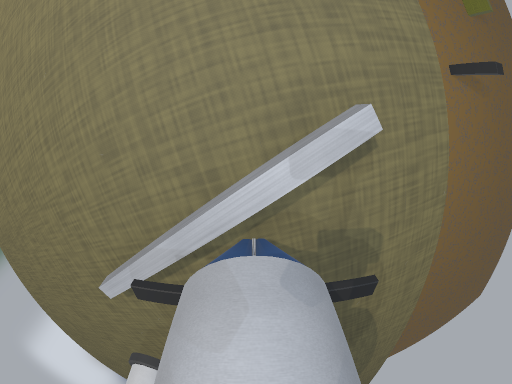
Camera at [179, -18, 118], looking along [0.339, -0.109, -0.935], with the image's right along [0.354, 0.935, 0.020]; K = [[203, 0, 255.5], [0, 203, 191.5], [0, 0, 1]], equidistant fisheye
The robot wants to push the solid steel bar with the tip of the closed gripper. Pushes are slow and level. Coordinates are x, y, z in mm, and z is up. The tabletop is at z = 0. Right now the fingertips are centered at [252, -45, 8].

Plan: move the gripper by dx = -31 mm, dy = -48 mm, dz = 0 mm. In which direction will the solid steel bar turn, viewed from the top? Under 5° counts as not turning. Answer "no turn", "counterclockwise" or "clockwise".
no turn

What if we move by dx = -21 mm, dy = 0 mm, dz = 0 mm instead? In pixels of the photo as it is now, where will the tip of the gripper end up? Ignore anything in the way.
[241, 217]

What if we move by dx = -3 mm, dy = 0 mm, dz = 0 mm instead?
[252, 240]
